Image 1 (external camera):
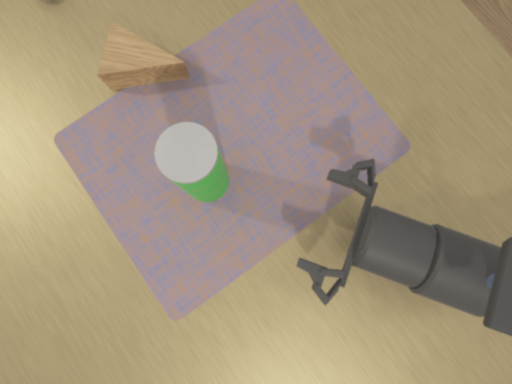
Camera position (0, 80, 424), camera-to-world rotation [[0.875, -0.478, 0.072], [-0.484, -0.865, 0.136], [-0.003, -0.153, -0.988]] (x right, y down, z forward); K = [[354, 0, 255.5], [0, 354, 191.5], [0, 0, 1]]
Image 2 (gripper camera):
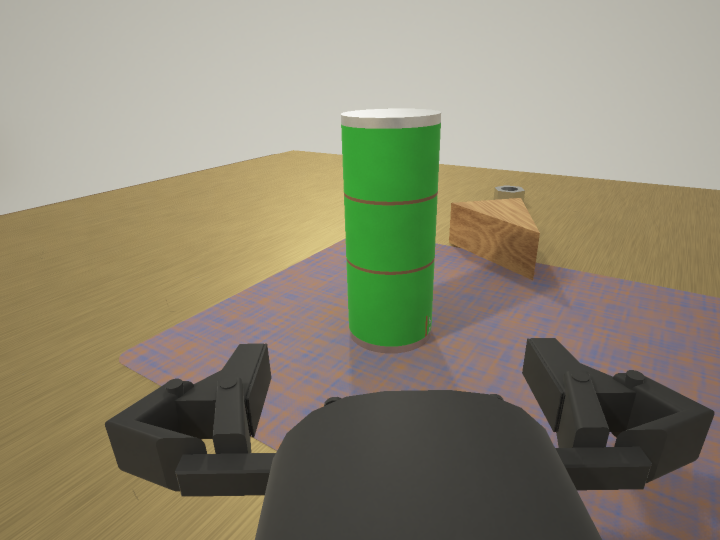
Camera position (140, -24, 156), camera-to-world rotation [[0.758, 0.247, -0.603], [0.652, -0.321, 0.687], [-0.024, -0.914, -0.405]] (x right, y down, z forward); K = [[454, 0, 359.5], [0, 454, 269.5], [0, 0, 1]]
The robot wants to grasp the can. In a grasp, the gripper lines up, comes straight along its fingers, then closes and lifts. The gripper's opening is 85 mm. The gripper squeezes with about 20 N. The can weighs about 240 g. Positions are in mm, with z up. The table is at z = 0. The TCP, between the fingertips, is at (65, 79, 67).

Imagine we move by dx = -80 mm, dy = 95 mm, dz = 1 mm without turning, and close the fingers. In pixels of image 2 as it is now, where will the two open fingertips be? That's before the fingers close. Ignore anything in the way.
(310, 233) and (456, 230)

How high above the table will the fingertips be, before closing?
68 mm

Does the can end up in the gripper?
Yes.
